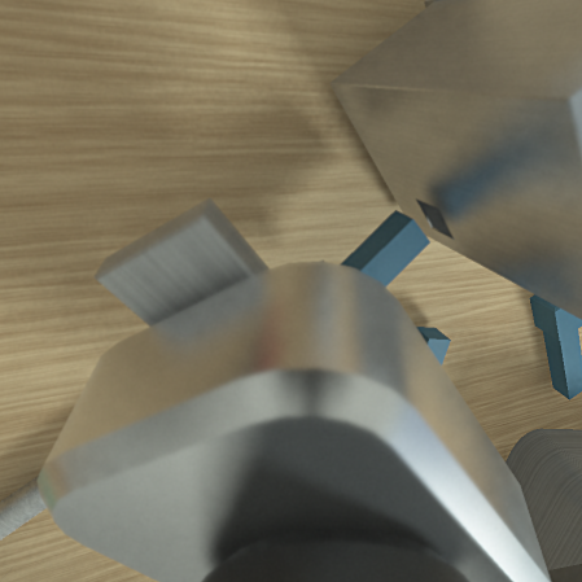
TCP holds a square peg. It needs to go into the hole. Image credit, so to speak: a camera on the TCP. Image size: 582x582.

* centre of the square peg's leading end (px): (412, 226)
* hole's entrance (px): (434, 218)
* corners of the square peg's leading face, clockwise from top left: (395, 209), (413, 218), (430, 242), (412, 232)
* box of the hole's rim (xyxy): [416, 199, 453, 238]
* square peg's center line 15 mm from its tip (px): (374, 263)
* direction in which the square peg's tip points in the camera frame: [0.71, -0.70, 0.01]
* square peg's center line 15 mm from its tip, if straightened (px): (371, 259)
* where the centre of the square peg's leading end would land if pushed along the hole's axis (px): (425, 215)
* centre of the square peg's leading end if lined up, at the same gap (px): (421, 229)

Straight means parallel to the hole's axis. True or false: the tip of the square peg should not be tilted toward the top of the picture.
True

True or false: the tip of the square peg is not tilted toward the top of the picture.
False

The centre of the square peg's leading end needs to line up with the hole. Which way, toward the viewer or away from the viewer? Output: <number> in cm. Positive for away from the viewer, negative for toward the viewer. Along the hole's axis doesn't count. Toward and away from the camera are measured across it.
-0.4

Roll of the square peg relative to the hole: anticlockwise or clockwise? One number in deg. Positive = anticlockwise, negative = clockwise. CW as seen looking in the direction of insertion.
0

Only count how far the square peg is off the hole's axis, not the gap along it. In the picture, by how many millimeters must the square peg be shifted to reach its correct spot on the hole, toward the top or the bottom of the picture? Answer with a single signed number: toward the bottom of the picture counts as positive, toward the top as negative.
+2 mm

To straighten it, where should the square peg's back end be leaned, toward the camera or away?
It should be leaned toward the camera.

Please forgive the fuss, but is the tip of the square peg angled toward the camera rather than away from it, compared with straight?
Yes
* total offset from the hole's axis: 0.5 cm
